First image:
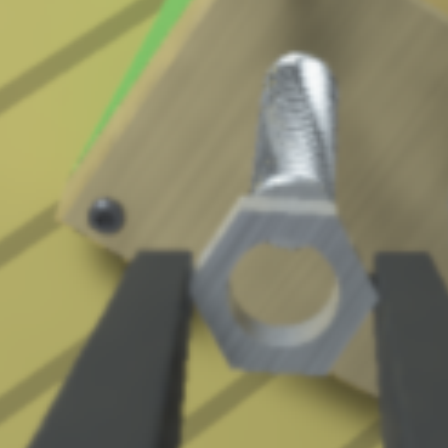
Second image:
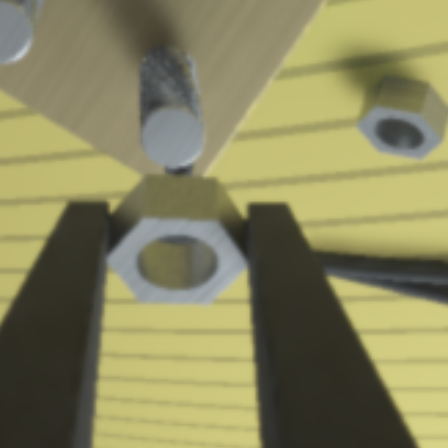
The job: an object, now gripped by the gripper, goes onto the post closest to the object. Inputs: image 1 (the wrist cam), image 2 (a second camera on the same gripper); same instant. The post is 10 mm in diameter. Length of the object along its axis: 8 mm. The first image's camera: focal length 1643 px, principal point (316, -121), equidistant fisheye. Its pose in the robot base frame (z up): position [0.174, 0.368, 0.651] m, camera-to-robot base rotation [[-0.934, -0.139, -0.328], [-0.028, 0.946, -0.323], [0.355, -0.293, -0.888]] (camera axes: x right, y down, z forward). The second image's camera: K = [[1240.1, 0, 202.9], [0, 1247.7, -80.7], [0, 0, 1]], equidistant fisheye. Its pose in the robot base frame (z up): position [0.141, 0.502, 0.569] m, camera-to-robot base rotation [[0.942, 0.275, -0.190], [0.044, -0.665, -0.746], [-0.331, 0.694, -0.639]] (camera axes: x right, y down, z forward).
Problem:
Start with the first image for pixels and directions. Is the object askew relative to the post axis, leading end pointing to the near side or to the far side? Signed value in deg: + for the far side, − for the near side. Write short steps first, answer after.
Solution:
Leading end at (283, 275)
10 mm back along its center line: (282, 296)
If it were straight, that would be at (278, 331)
The difference has a component of 30.9 px to the near side
At about 8.55 px/mm, that's 30.9 / 8.55 = 3.6 mm
Its back end leans asin(3.6 / 10) = 21° that way, so its leading end points to the far side
Answer: 21

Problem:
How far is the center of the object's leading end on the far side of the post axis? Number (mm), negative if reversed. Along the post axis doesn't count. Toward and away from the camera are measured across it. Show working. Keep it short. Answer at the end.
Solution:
The first image: leading end at (283, 275), post at (290, 214)
The second image: leading end at (177, 217), post at (172, 137)
Let g be the gap along the axis, d the offset away from the first image's camera, and s the offset to the right in the first image
s ≈ -0.3 mm
In the first image it looks 6.3 mm out along the axis: 0.51 g + 0.86 d = 6.3
In the second image it looks 10.7 mm out along the axis: 0.35 g - 0.93 d - 0.14 s = 10.7
Solving: g = 19.4 mm, d = -4.2 mm
Answer: -4.2

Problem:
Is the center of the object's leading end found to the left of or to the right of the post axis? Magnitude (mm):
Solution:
Left, 0.3 mm
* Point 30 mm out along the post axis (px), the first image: (278, 370)
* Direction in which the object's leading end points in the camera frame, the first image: [-0.02, 0.04, 1.00]
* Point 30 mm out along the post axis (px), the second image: (180, 221)
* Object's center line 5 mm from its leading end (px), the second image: (177, 243)
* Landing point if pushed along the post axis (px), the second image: (173, 164)
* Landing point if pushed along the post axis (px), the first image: (290, 182)

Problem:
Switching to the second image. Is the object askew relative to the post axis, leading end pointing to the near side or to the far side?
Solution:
Near side

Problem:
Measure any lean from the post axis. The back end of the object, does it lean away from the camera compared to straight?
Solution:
Yes
